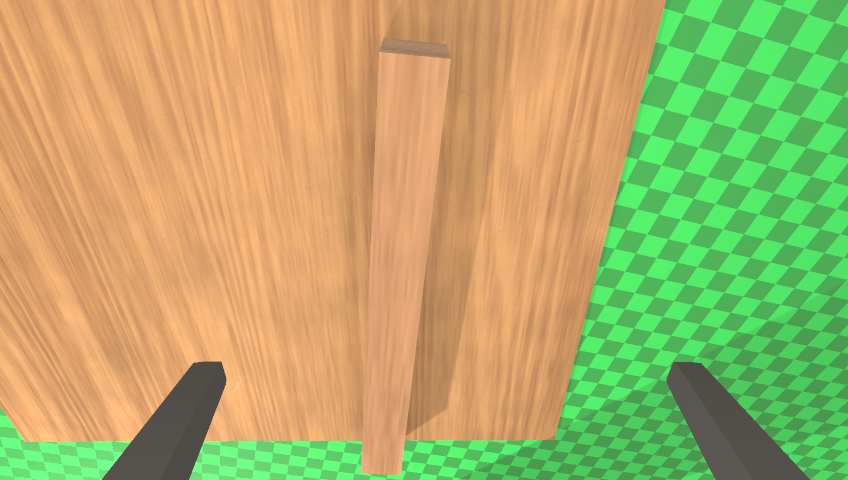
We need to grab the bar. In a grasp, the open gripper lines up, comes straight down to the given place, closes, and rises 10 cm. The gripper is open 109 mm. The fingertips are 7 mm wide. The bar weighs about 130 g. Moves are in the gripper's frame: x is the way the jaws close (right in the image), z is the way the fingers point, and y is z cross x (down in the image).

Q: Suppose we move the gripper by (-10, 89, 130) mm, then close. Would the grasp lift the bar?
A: Yes

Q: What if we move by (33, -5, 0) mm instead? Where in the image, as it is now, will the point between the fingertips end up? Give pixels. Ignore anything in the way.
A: (587, 353)

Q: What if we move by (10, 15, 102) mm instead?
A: (457, 214)

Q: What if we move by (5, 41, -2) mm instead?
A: (461, 473)
